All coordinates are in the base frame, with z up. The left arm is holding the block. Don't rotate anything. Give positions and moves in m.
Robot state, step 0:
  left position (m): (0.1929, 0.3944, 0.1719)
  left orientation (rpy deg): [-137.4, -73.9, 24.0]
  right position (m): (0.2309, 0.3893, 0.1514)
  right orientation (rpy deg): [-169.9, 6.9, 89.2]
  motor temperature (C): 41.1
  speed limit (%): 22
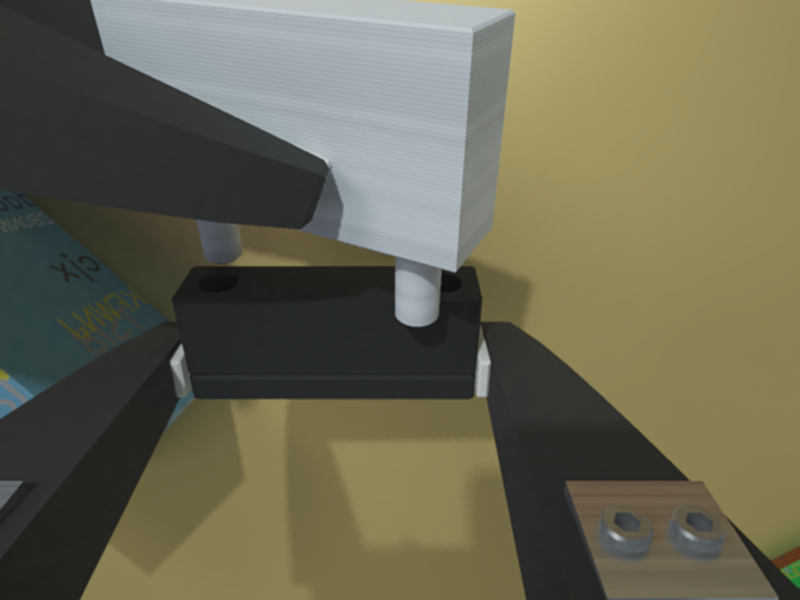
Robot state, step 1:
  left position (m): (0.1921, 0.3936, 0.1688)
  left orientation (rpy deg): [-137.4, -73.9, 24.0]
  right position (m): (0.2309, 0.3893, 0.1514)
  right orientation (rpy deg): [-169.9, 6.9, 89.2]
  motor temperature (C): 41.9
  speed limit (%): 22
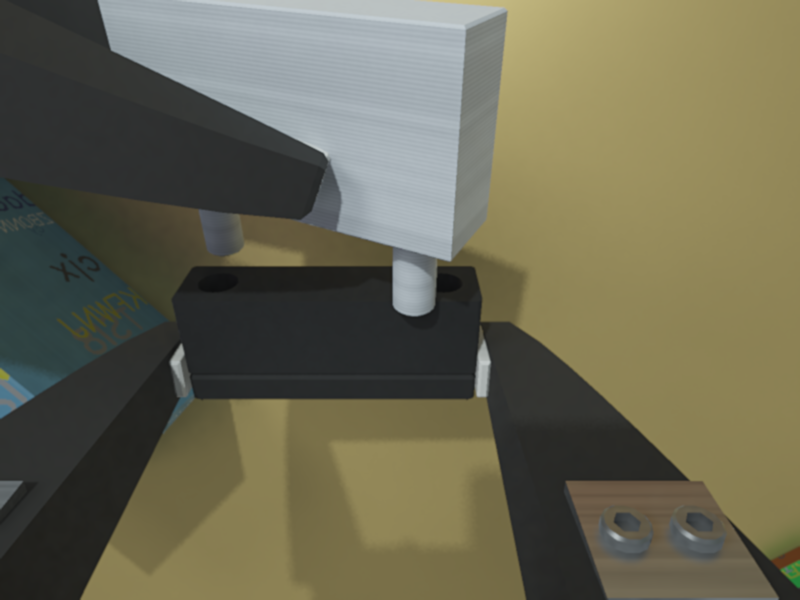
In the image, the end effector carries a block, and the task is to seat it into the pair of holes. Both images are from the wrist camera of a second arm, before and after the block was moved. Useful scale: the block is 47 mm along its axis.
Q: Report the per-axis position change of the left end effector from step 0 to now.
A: (-0.0008, -0.0008, -0.0031)
